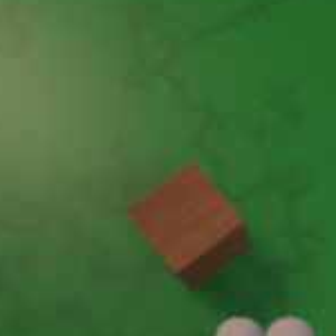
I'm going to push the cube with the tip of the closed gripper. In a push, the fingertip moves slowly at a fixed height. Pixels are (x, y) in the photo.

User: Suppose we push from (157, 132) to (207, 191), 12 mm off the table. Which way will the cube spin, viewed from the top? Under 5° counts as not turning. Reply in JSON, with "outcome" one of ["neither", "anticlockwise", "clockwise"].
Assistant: {"outcome": "clockwise"}
